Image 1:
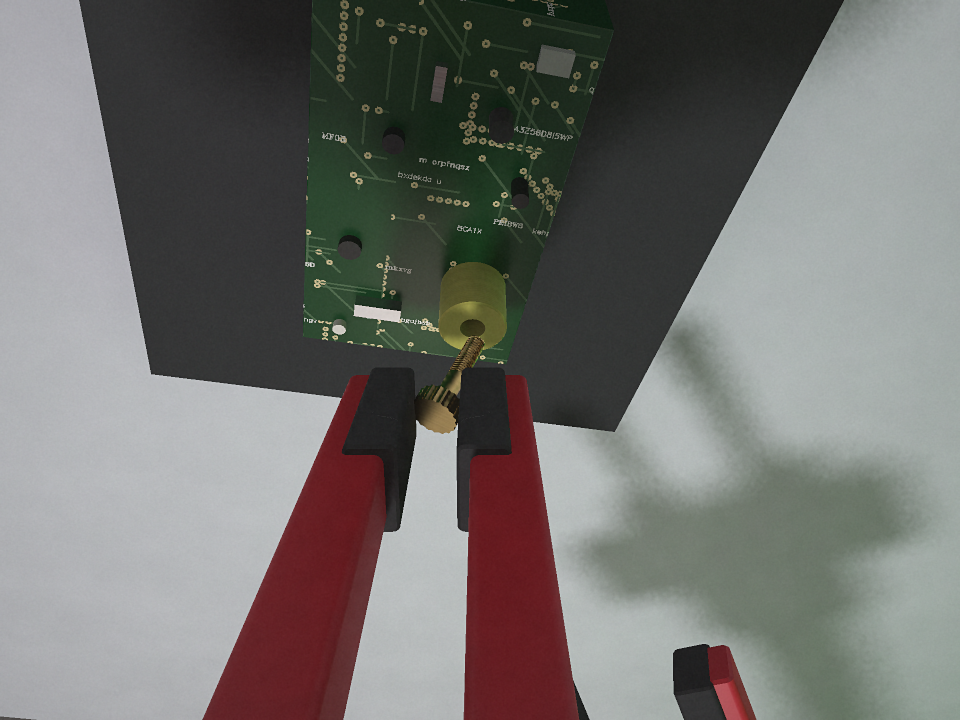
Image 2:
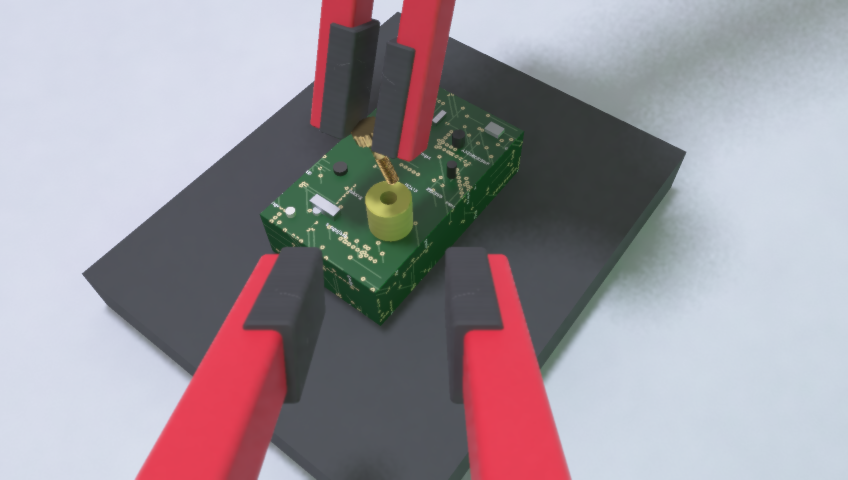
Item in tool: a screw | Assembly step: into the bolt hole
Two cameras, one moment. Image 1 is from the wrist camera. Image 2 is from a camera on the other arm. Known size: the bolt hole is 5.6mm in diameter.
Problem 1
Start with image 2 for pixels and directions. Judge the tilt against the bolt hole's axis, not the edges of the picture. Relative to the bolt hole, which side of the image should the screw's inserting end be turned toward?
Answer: Left
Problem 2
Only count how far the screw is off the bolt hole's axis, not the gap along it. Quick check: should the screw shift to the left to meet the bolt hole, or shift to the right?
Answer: It should shift to the left.
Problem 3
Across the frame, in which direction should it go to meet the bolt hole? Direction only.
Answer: left
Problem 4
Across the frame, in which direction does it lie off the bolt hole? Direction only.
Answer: right
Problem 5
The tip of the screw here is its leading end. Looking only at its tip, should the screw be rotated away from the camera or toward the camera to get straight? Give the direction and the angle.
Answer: Away from the camera, 13°
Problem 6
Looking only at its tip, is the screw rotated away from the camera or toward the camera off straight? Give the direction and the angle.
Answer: Toward the camera, 13°
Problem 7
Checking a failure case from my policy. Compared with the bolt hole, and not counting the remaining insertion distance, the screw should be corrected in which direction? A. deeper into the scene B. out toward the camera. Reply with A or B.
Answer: B
